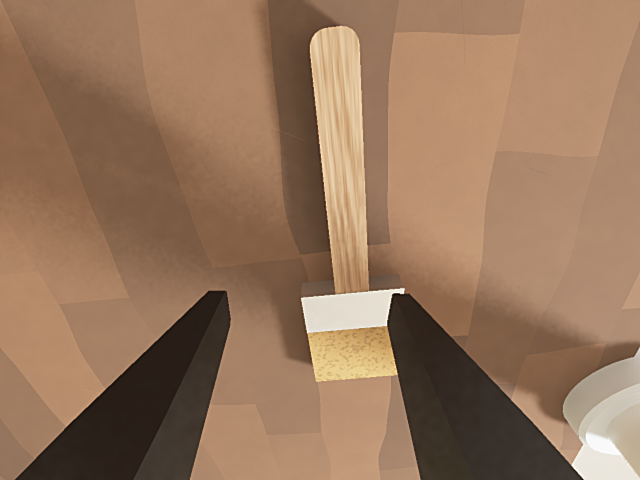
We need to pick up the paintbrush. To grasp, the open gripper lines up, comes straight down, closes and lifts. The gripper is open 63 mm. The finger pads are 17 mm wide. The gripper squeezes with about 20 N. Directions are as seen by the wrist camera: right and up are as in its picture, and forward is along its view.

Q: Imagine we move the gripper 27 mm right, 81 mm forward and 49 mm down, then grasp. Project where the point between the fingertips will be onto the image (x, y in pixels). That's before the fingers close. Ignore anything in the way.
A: (356, 356)

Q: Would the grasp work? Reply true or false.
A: true

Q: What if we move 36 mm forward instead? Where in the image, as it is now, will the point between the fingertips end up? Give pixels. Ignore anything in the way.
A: (312, 292)

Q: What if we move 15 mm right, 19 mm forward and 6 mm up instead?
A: (343, 283)

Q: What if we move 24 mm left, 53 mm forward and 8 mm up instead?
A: (270, 273)

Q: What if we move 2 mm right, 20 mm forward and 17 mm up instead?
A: (315, 260)

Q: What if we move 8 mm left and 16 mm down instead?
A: (288, 348)

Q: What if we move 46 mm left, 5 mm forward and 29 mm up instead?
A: (198, 232)

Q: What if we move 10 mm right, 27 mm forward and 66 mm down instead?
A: (332, 433)
